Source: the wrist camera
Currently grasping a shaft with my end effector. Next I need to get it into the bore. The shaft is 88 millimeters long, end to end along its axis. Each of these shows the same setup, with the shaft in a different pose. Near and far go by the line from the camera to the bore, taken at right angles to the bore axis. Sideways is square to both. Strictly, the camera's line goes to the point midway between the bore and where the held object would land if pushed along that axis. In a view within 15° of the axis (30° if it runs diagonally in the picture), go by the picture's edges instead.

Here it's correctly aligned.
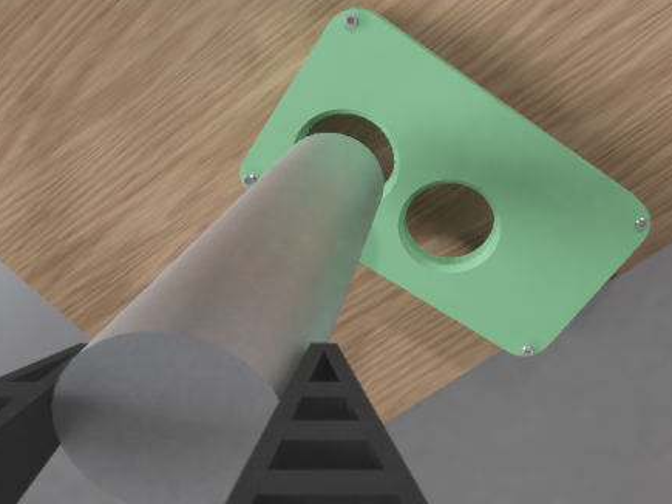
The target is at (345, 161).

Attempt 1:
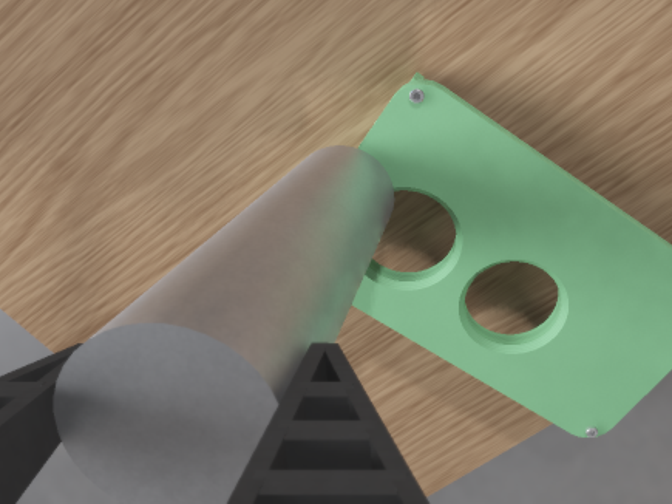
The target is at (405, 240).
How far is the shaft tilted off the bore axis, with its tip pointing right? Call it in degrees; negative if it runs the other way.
3
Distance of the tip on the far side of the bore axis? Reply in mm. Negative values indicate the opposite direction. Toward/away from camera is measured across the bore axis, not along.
-8.4
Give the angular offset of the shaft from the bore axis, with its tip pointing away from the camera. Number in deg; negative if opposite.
2

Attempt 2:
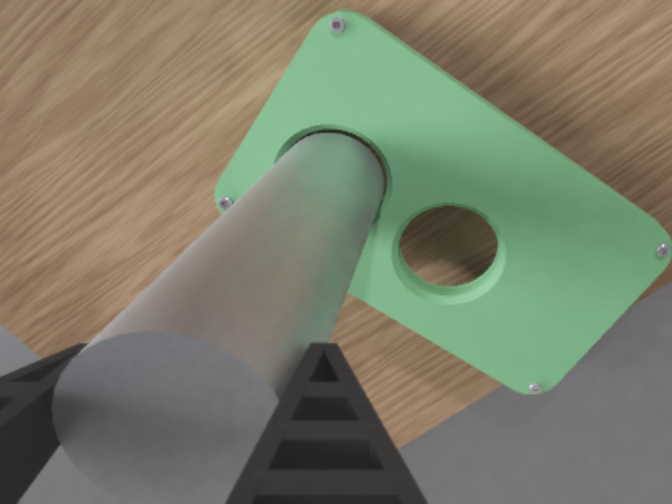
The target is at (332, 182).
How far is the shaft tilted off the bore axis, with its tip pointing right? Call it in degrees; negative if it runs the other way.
0
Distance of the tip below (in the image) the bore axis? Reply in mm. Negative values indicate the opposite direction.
0.0
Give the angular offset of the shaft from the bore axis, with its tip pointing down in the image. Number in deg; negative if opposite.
0

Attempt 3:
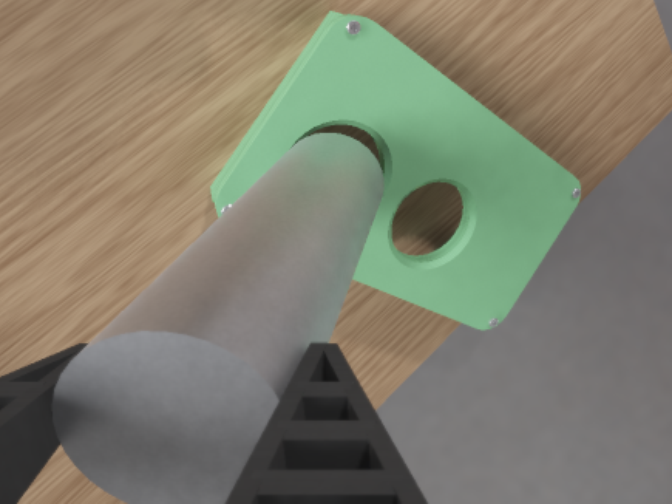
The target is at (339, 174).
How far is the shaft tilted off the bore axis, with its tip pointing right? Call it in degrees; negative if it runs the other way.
29
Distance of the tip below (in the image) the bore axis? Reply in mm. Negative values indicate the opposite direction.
-1.6

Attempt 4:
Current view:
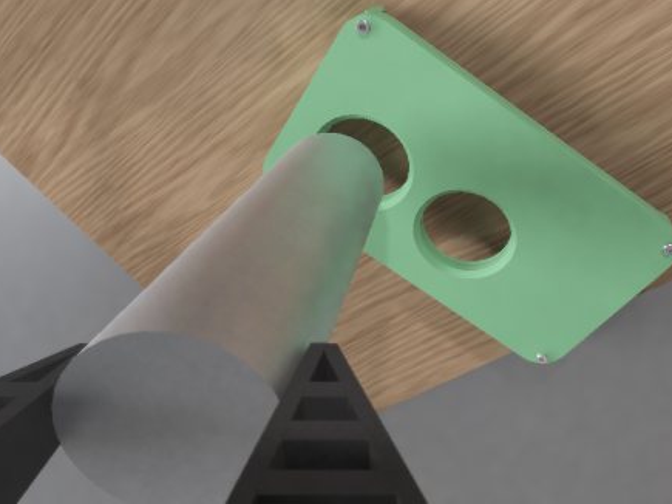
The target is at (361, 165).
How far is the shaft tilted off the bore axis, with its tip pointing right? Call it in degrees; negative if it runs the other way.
-3
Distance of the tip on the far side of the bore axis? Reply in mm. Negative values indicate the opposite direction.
-0.9
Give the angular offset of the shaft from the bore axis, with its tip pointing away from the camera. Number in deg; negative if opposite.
10

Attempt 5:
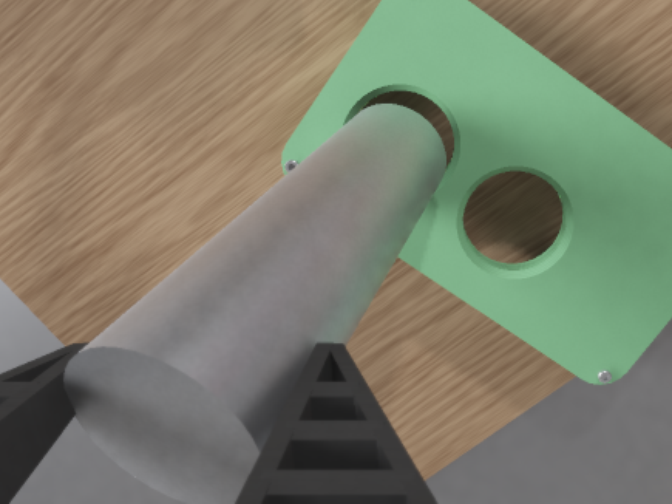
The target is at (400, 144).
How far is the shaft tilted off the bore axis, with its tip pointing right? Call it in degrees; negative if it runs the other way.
14
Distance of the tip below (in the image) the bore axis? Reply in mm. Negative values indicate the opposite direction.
1.9
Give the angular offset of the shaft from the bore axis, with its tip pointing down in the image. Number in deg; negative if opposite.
-15

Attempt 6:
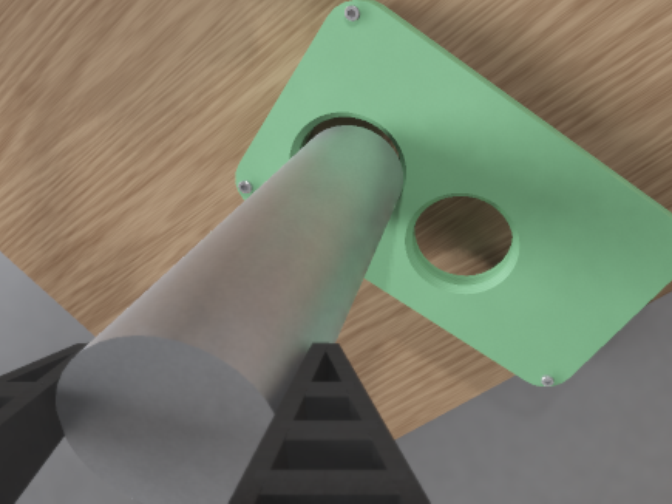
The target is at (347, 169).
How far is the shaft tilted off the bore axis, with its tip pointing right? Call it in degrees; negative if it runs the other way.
0
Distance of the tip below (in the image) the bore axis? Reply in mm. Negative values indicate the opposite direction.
0.7
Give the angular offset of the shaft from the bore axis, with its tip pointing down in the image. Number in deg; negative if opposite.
0

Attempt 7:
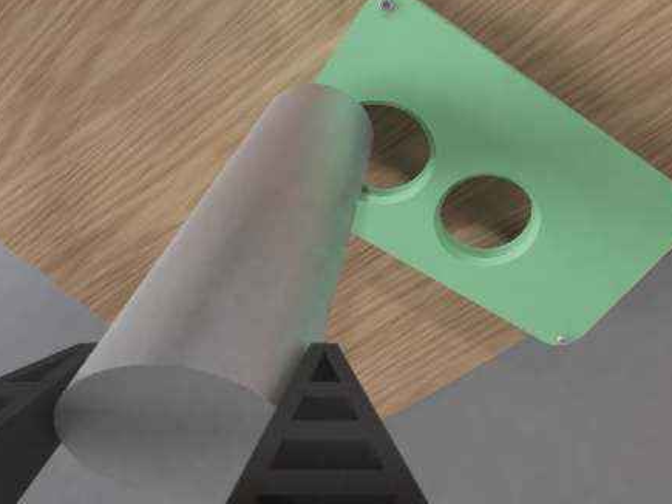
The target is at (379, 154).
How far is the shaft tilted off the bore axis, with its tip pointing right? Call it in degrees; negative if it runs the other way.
-4
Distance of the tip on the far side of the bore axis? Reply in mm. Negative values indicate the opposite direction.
-2.9
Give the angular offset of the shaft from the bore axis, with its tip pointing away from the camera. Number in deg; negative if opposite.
-6
